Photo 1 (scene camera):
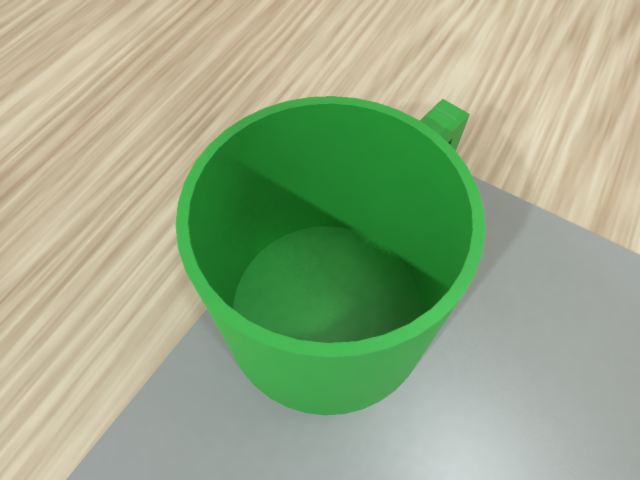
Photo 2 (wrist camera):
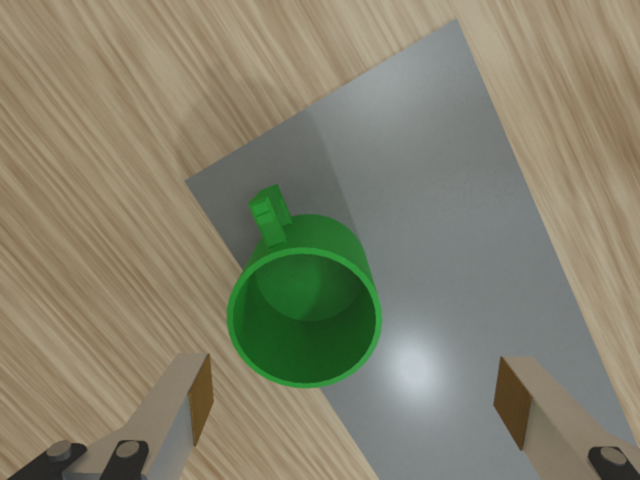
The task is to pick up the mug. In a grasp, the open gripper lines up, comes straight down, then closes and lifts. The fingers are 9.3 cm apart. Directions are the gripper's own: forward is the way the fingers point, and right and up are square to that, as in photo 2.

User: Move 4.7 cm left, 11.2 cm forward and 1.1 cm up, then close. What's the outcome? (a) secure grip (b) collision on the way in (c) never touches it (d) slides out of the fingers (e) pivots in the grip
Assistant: b

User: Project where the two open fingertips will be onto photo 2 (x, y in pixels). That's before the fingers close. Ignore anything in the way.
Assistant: (182, 246) and (340, 247)

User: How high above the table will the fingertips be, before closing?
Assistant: 6.0 cm
